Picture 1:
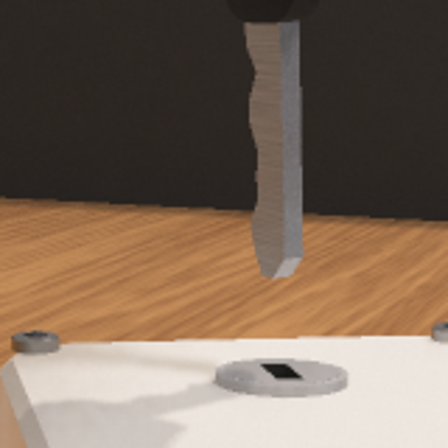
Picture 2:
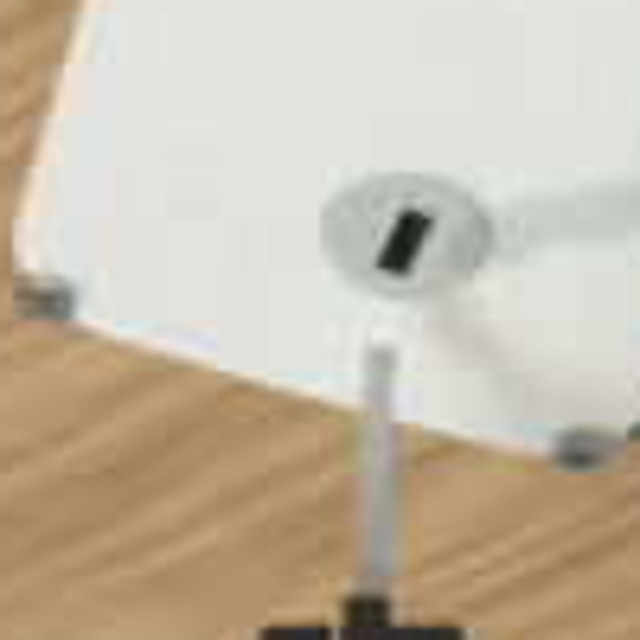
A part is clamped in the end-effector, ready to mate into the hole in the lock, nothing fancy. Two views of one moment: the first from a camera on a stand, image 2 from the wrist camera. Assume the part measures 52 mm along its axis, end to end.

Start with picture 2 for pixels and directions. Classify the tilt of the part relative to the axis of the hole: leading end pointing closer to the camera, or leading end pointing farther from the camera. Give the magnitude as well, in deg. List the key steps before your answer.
Leading end at [381, 353]
30 mm back along its center line: [368, 602]
If it were straight, that would be at [350, 604]
The difference has a component of 3.7 px closer to the camera
At about 6.26 px/mm, that's 3.7 / 6.26 = 0.6 mm
Its rear end leans asin(0.6 / 30) = 1° that way, so its leading end points farther from the camera
Answer: 1 degree farther

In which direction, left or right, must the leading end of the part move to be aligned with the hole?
Right

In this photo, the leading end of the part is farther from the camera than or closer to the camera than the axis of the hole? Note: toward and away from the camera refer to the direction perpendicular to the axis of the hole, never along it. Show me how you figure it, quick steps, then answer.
Picture 2: leading end at [381, 353], hole at [405, 242]
Picture 1: leading end at [276, 275], hole at [281, 371]
Let g be the gap along the axis, d the offset away from picture 2's camera, and s the offset to the right in picture 2
s ≈ -1.1 mm
In picture 2 it looks 11.1 mm out along the axis: 0.71 g + 0.7 d = 11.1
In picture 1 it looks 12.4 mm out along the axis: 0.98 g + 0.18 d - 0.1 s = 12.4
Solving: g = 11.8 mm, d = 3.9 mm
Answer: Farther

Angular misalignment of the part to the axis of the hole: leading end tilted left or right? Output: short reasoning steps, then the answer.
Leading end at [381, 353]
30 mm back along its center line: [368, 602]
If it were straight, that would be at [350, 604]
The difference has a component of 18.3 px right
At about 11.75 px/mm, that's 18.3 / 11.75 = 1.6 mm
Its rear end leans asin(1.6 / 30) = 3° that way, so its leading end points left
Answer: Left

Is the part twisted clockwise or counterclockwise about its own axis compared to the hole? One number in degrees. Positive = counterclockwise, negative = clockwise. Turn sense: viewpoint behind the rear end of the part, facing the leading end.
18

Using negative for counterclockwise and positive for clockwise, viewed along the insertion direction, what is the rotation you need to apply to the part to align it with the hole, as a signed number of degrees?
+18°
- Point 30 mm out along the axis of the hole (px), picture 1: [285, 138]
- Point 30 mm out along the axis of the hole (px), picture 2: [378, 475]
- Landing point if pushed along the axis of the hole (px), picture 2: [391, 268]
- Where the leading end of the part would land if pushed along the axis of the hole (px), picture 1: [274, 365]

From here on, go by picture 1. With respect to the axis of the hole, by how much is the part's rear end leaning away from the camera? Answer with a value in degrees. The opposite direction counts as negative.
-2

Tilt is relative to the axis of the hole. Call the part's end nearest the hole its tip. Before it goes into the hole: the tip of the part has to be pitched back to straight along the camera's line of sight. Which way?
Toward the lens
